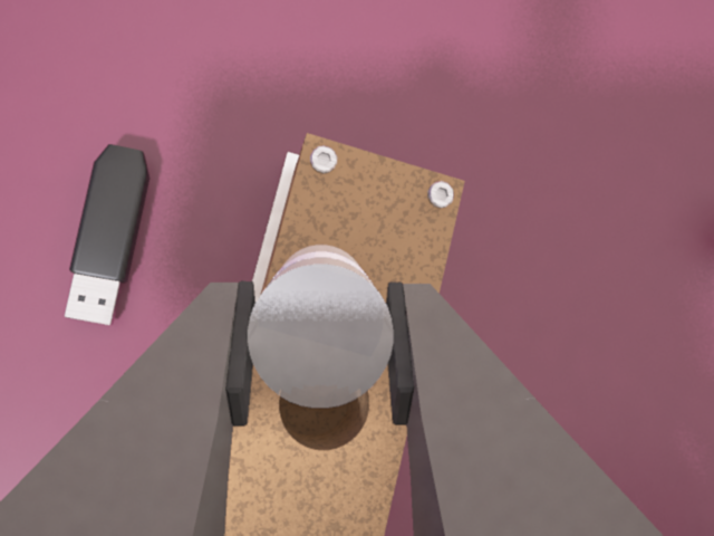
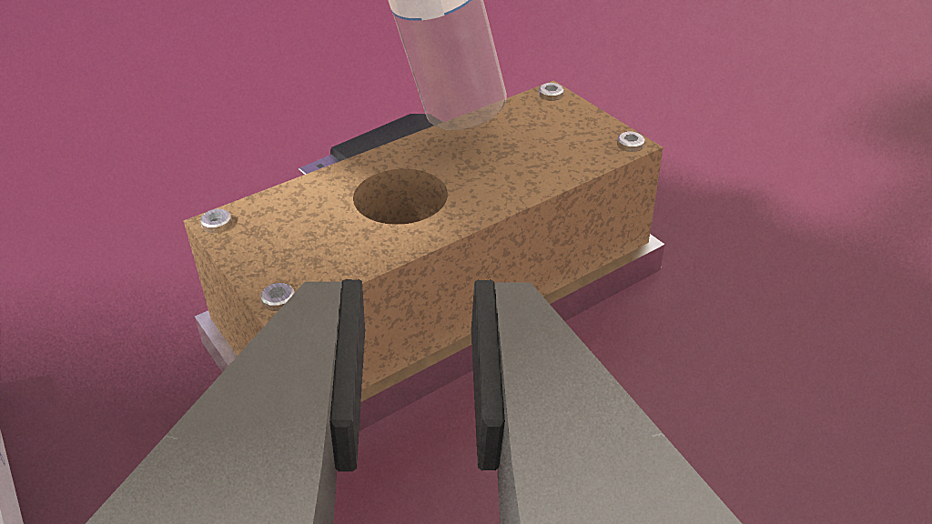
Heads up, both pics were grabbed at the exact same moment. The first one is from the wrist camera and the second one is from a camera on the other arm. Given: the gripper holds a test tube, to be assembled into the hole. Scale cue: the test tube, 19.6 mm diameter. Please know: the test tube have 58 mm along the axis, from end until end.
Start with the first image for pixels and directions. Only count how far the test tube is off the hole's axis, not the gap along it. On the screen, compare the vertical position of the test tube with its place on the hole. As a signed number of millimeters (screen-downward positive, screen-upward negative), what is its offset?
-26 mm
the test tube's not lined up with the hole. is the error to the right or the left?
to the left
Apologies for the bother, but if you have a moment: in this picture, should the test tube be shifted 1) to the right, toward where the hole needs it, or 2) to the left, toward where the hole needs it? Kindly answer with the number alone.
1
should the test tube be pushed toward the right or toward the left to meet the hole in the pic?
toward the right
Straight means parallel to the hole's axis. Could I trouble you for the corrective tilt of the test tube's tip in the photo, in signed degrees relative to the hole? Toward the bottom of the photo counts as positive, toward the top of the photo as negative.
+11°
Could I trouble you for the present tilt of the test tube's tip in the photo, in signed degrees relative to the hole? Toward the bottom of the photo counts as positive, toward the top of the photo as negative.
-11°
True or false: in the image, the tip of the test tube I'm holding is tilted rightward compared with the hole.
True
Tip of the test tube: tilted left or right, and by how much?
Right by 7°
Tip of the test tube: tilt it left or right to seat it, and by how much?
Left by 7°
